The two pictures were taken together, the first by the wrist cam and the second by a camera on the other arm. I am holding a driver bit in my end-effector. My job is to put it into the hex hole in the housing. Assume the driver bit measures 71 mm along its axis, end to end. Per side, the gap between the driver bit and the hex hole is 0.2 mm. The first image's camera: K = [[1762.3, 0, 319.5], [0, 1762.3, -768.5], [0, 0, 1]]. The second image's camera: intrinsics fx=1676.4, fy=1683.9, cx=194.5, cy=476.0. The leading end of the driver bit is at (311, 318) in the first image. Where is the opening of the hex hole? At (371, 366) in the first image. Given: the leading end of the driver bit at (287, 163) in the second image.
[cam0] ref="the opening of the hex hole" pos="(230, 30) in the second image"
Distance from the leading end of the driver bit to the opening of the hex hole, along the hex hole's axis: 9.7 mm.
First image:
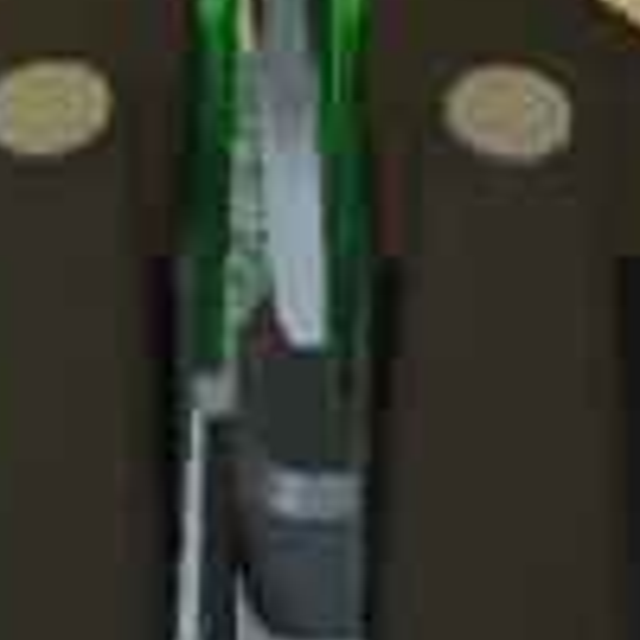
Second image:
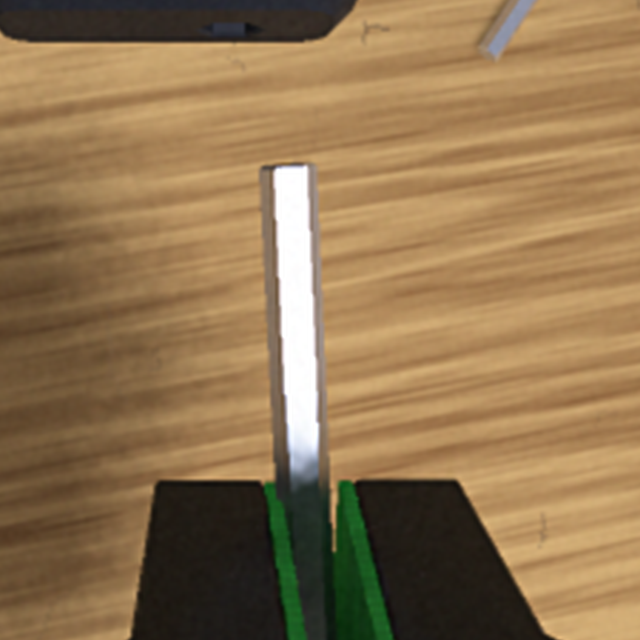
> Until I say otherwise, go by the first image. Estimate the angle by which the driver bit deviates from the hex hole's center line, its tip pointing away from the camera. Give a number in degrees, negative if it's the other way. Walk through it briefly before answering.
If it were straight, the driver bit would be seen about 18° from end-on
It's seen about 30° from end-on
Its tail end leans 30 - 18 = 12° away from the camera, so its tip points towards the camera
Answer: -12
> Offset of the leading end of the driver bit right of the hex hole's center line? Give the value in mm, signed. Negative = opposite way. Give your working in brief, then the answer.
Tip at (311, 318), hex hole at (371, 366)
Gap along the axis ≈ 9.7 mm
Pushed straight in, it lands at (309, 371)
Its miss has a component of 61.2 px left
Scale that way ≈ 15.04 px/mm
Offset = 61.2 / 15.04 = 4.1 mm
Answer: -4.1
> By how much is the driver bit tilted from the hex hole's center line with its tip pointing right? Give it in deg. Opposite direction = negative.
+5
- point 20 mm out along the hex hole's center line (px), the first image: (384, 248)
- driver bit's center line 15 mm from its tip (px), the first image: (300, 170)
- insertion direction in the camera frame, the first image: [-0.02, 0.76, 0.64]
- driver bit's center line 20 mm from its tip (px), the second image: (300, 432)
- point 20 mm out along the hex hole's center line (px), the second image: (231, 306)
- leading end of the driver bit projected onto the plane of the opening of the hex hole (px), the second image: (287, 29)
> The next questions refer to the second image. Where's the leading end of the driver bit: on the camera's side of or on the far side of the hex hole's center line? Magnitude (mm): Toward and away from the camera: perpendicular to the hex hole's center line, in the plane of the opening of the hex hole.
0.0 mm
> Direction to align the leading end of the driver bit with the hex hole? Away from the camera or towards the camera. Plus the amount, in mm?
0.0 mm
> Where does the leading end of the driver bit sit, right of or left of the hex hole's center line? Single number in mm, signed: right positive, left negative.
+4.1
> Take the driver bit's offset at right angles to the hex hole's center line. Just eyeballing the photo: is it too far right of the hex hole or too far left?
It's too far right.
